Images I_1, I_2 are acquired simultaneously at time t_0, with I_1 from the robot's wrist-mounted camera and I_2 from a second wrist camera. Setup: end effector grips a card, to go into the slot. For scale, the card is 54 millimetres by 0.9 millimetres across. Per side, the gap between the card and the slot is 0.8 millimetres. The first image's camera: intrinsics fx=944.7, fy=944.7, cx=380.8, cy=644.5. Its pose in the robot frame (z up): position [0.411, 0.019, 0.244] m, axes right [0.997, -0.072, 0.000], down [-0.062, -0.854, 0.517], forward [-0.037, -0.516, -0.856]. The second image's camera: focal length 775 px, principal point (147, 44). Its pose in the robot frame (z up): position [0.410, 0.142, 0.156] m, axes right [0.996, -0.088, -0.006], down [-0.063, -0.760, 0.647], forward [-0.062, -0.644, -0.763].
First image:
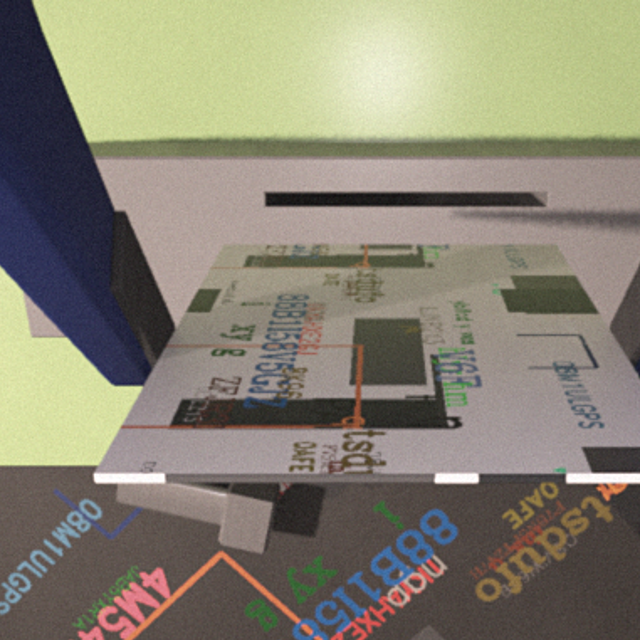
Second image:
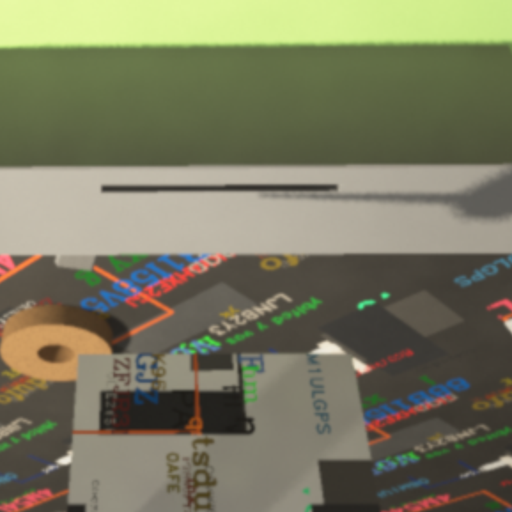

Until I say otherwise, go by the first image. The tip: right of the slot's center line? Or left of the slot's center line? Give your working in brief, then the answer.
Tip at (390, 246), slot at (406, 199)
Gap along the axis ≈ 39.2 mm
Pushed straight in, it lands at (388, 216)
Its miss has a component of 17.9 px left
Scale that way ≈ 5.06 px/mm
Offset = 17.9 / 5.06 = 3.5 mm
=> Left
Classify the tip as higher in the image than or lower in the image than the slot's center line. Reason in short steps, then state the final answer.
Tip at (390, 246), slot at (406, 199)
Gap along the axis ≈ 39.2 mm
Pushed straight in, it lands at (388, 216)
Its miss has a component of 16.5 px down in the image
Scale that way ≈ 5.54 px/mm
Offset = 16.5 / 5.54 = 3.0 mm
=> Lower
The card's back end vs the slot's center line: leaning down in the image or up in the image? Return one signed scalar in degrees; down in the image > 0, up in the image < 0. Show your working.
Tip at (390, 246)
50 mm back along its center line: (393, 347)
If it were straight, that would be at (393, 313)
The difference has a component of 34.3 px down in the image
At about 8.64 px/mm, that's 34.3 / 8.64 = 4.0 mm
Its back end leans asin(4.0 / 50) = 5° that way, so its tip points up in the image
=> 5
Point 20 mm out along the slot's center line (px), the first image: (409, 212)
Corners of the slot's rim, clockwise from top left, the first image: (264, 192), (548, 192), (547, 206), (265, 206)
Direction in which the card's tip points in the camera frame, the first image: [0.00, -0.58, 0.81]
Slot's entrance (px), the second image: (220, 188)
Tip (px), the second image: (214, 354)
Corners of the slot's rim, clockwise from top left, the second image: (101, 185), (340, 184), (338, 191), (102, 192)
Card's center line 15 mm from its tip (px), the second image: (219, 434)
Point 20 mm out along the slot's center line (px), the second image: (226, 262)
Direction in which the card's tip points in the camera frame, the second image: [0.01, -0.71, 0.71]
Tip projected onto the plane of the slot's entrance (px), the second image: (204, 196)
